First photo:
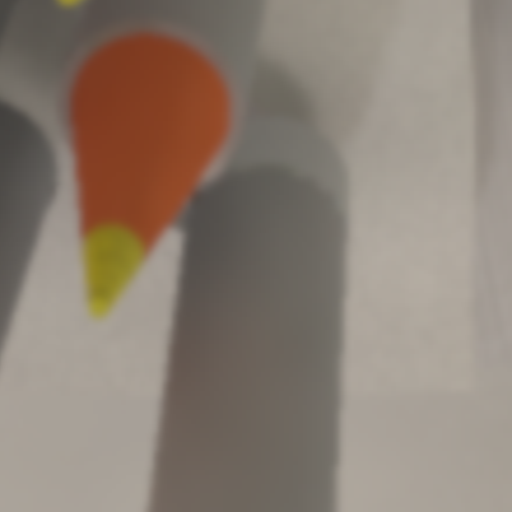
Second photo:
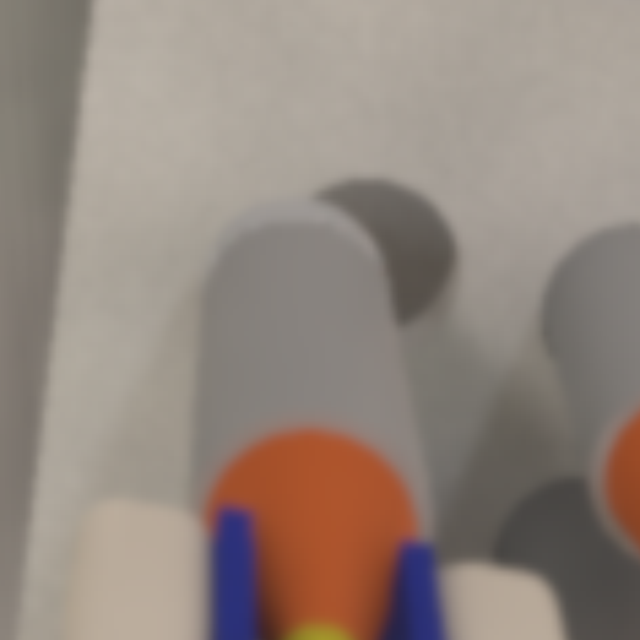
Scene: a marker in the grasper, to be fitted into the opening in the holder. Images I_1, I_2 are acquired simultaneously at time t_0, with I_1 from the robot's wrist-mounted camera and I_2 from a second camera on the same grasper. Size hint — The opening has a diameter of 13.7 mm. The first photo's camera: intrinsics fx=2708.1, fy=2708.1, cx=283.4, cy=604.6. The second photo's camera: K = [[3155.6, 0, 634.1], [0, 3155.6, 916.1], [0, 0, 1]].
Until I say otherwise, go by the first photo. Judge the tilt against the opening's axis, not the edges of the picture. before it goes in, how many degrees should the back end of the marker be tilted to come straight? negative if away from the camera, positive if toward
+5°
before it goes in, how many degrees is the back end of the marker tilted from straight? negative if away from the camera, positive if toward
-5°
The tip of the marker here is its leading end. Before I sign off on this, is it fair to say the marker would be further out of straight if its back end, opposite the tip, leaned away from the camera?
Yes
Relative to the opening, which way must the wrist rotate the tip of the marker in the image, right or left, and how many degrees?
Right, 2 degrees
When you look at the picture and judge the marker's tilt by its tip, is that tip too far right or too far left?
The tip is too far left.
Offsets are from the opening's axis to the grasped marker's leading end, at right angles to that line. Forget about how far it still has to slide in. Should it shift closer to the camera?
No
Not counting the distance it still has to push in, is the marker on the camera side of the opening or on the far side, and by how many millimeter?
On the camera side, 2 mm.
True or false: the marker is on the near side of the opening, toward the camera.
True
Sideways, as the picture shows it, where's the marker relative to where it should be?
Too far right
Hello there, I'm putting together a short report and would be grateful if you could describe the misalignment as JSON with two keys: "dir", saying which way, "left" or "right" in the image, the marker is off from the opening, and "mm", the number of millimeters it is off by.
{"dir": "right", "mm": 5}
